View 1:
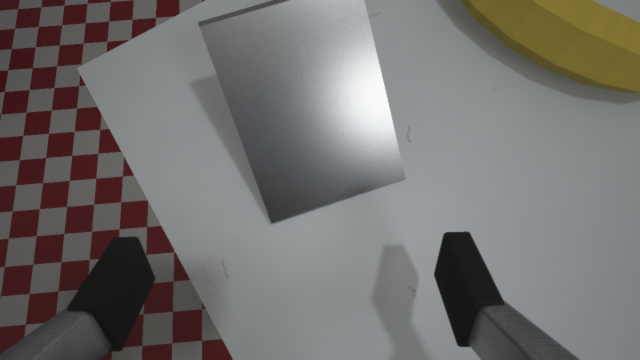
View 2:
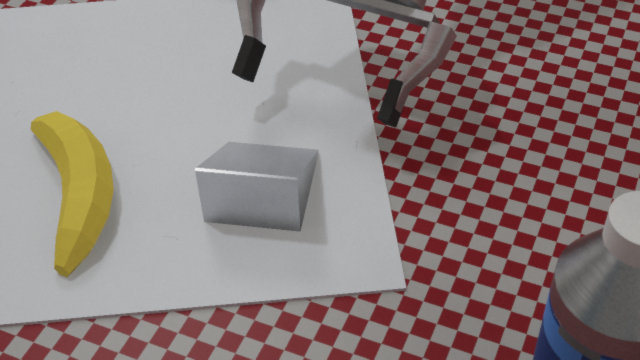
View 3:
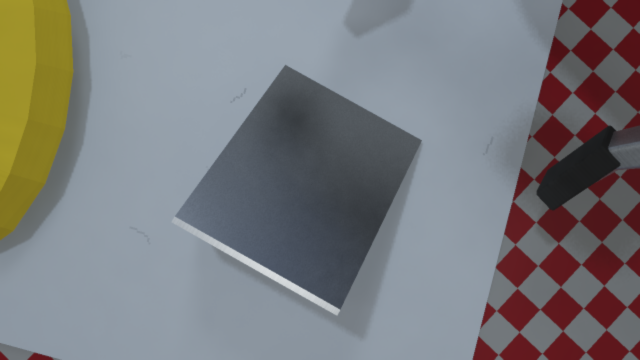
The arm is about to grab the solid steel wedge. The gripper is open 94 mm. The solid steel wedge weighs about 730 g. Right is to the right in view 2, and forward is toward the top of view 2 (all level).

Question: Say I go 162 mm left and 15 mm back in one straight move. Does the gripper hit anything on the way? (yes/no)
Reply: no
